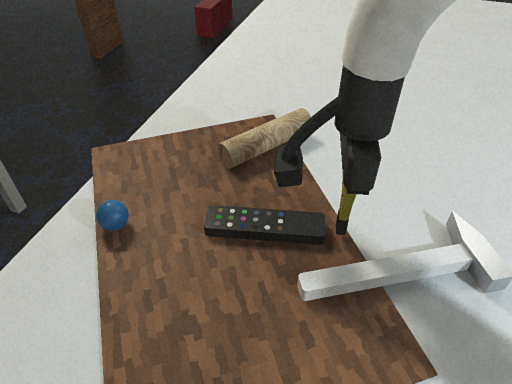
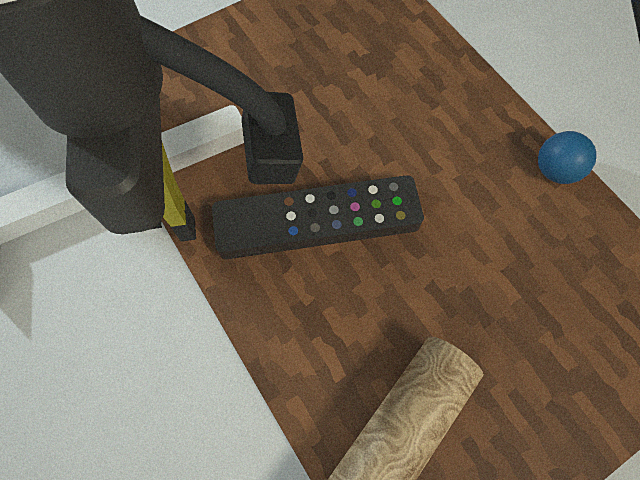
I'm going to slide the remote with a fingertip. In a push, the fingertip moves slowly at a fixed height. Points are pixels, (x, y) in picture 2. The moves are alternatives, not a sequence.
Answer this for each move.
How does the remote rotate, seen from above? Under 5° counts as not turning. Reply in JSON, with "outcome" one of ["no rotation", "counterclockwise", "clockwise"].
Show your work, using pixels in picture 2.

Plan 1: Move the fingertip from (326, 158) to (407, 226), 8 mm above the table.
Center of mass: (317, 216)
Looking along the push, its line passes 41 mm left of the center of mass.
Pushing on the left turns it clockwise.
Answer: {"outcome": "clockwise"}

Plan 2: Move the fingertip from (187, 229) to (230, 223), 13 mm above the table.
Center of mass: (317, 216)
Looking along the push, its line passes 3 mm left of the center of mass.
That leaves almost no lever to turn it.
Answer: {"outcome": "no rotation"}

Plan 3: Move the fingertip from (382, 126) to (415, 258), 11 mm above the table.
Center of mass: (317, 216)
Looking along the push, its line passes 64 mm left of the center of mass.
Pushing on the left turns it clockwise.
Answer: {"outcome": "clockwise"}

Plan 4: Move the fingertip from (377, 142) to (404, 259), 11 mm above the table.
Center of mass: (317, 216)
Looking along the push, its line passes 57 mm left of the center of mass.
Pushing on the left turns it clockwise.
Answer: {"outcome": "clockwise"}

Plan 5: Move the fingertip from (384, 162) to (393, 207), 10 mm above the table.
Center of mass: (317, 216)
Looking along the push, its line passes 58 mm left of the center of mass.
Pushing on the left turns it clockwise.
Answer: {"outcome": "clockwise"}

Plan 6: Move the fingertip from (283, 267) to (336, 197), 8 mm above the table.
Center of mass: (317, 216)
Looking along the push, its line passes 3 mm right of the center of mass.
That leaves almost no lever to turn it.
Answer: {"outcome": "no rotation"}
